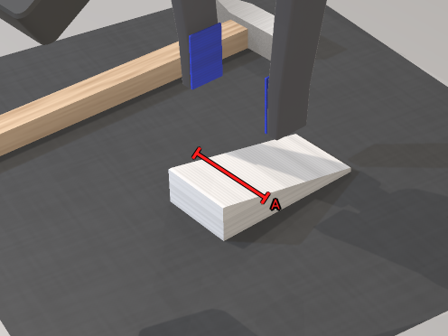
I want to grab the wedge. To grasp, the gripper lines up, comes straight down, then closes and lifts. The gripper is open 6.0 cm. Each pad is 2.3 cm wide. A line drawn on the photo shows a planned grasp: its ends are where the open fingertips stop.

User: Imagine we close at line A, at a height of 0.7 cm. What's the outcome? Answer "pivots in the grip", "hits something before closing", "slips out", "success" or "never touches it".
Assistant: hits something before closing
